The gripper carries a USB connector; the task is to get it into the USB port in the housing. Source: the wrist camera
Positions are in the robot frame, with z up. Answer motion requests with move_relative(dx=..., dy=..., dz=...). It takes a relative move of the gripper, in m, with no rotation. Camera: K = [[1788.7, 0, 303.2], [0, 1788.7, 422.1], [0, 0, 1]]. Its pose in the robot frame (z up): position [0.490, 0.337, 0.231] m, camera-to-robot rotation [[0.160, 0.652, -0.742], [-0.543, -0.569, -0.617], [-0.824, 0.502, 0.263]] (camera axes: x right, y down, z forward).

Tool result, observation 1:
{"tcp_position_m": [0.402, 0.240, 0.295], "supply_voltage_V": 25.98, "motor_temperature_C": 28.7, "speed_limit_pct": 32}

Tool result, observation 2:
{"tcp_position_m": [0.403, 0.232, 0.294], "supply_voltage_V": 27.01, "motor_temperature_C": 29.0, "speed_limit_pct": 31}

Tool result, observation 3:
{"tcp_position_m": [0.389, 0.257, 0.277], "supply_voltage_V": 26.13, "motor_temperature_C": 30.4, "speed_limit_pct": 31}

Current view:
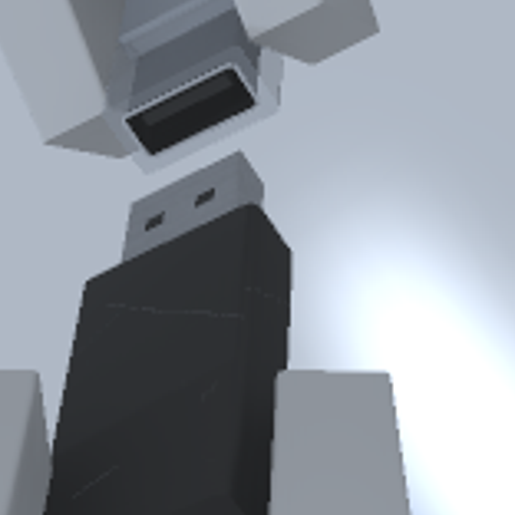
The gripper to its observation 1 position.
move_relative(dx=0.013, dy=-0.017, dz=0.018)

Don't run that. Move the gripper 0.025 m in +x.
move_relative(dx=0.025, dy=0.000, dz=0.000)
